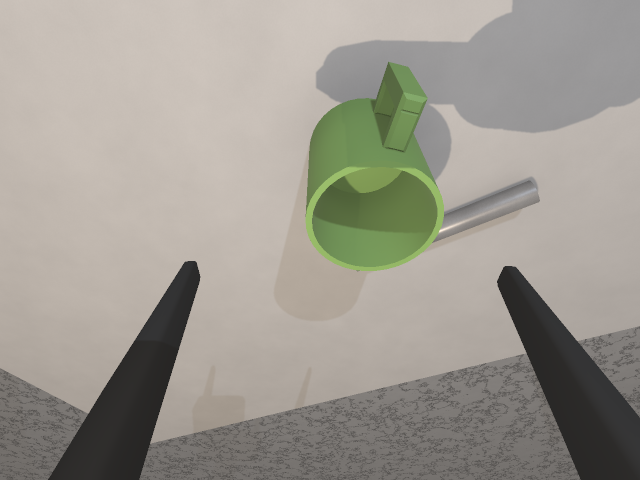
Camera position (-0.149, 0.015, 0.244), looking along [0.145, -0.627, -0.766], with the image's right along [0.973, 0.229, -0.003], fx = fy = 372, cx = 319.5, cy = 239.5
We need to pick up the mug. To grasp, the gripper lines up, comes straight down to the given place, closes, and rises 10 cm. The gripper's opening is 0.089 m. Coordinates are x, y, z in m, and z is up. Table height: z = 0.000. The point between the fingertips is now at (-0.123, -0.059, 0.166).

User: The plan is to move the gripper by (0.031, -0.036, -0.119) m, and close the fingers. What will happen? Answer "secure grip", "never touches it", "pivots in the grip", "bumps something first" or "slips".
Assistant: secure grip
